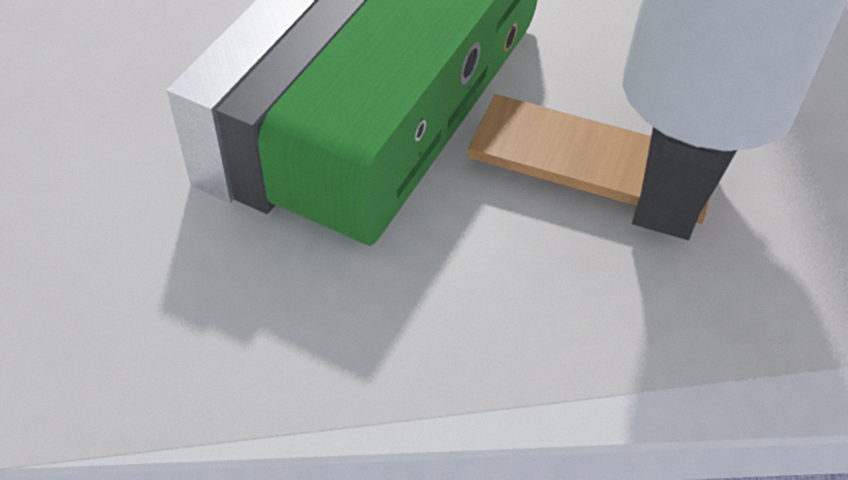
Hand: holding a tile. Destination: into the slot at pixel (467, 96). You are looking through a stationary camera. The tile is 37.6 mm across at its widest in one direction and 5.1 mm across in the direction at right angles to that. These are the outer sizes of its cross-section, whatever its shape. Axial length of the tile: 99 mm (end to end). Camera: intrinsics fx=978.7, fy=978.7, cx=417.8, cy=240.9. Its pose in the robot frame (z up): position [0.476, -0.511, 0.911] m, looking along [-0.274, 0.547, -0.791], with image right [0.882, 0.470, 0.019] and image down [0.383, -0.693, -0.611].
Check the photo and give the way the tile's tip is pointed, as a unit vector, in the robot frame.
[-0.99, -0.14, 0.00]

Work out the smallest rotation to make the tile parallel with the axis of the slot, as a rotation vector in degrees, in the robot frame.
[0, 0, -8]

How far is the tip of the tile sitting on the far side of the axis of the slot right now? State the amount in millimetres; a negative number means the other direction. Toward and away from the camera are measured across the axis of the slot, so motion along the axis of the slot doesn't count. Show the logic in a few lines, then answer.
Tip at [481, 124], slot at [467, 96]
Gap along the axis ≈ 11.0 mm
Pushed straight in, it lands at [458, 115]
Its miss has a component of 2.4 px to the near side
Scale that way ≈ 0.66 px/mm
Offset = 2.4 / 0.66 = 3.6 mm
So: -3.6

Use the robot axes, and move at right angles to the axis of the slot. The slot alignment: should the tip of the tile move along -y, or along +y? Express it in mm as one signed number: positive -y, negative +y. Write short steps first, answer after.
Move toward the bottom of the picture ≈ -8.9 mm, along [0.00, -0.73, -0.68]
Move to the far side ≈ 3.6 mm, along [0.00, 0.68, -0.73]
y: -8.9 × -0.73 + 3.6 × 0.68 = 8.9 mm
So: -8.9

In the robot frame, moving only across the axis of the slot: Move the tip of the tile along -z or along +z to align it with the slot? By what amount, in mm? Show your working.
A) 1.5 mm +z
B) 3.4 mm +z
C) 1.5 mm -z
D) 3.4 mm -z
Move toward the bottom of the picture ≈ -8.9 mm, along [0.00, -0.73, -0.68]
Move to the far side ≈ 3.6 mm, along [0.00, 0.68, -0.73]
z: -8.9 × -0.68 + 3.6 × -0.73 = 3.4 mm
So: B

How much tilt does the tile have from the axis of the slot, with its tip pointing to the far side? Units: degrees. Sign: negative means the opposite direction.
-5

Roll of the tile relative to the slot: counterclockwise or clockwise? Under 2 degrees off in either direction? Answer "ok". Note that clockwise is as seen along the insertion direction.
clockwise

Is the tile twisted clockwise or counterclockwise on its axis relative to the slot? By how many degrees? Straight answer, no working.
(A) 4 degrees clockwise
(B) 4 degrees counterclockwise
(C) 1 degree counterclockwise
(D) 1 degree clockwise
A

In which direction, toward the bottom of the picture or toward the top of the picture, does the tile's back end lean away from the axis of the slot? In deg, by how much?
up, 6 degrees

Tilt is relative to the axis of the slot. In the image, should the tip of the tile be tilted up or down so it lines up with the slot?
up
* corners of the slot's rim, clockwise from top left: [487, 65], [486, 75], [447, 129], [448, 119]
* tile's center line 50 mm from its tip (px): [595, 156]
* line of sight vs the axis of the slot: 74 degrees
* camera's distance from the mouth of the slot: 42.8 cm
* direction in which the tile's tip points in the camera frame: [-0.94, -0.29, 0.19]
